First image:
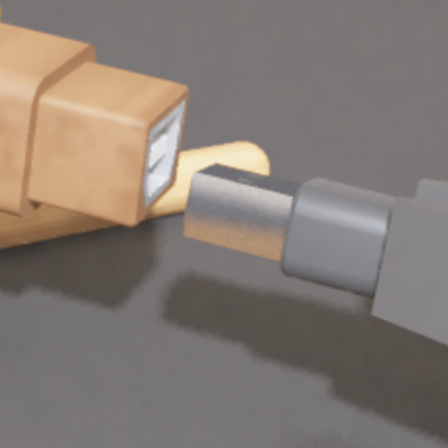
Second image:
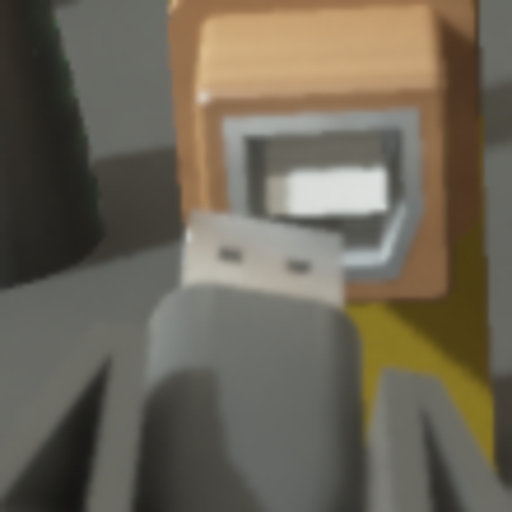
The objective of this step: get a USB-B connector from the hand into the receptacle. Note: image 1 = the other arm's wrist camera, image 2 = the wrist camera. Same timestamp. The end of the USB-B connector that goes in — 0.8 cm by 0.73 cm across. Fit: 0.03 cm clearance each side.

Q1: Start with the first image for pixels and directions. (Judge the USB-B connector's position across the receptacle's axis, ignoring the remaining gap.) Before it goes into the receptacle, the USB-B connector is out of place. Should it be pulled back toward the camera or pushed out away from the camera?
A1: Pushed out
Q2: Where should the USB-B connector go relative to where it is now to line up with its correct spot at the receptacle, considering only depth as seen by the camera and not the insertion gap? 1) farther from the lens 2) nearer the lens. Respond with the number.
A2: 1
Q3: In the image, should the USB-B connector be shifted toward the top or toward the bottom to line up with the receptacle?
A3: Toward the top
